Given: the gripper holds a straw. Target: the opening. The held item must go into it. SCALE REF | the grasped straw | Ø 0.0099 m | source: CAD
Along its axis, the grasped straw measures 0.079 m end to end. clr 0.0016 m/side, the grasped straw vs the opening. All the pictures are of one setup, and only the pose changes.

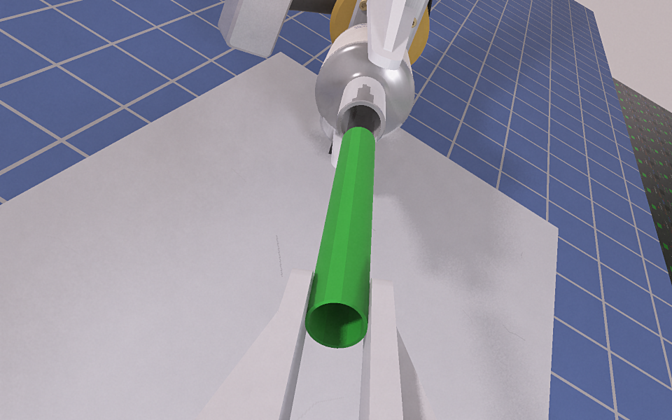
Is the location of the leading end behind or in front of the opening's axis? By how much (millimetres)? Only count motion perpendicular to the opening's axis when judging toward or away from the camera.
0.0 mm
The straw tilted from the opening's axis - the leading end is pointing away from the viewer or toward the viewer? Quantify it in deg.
0 deg
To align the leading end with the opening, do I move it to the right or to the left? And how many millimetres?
0.0 mm
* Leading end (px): x=358, y=143
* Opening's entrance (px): x=360, y=124
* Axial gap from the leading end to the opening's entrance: 16.2 mm

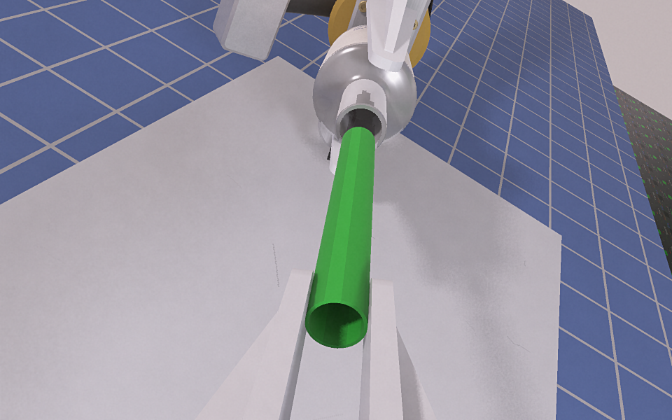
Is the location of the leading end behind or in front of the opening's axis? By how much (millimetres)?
1.6 mm behind
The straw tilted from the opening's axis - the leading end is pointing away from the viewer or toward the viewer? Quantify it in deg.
1 deg toward
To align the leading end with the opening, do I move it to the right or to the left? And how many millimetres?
0.2 mm right
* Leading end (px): x=358, y=143
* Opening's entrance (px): x=360, y=129
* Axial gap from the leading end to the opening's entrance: 7.9 mm

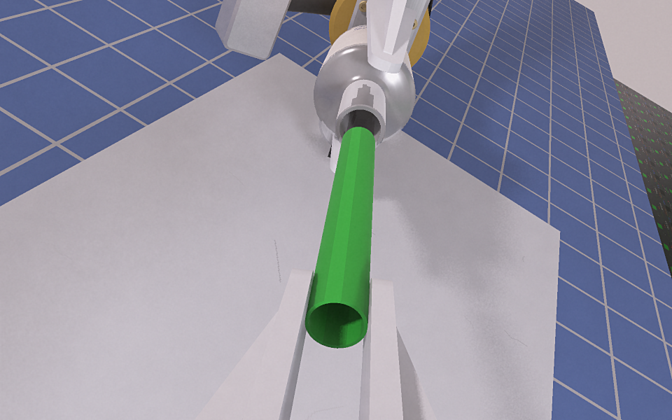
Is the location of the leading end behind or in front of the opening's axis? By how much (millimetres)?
0.0 mm
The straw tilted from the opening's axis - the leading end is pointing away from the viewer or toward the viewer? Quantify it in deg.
0 deg
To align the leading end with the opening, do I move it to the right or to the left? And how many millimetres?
0.0 mm
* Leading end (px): x=358, y=143
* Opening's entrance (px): x=360, y=129
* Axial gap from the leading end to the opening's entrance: 11.7 mm
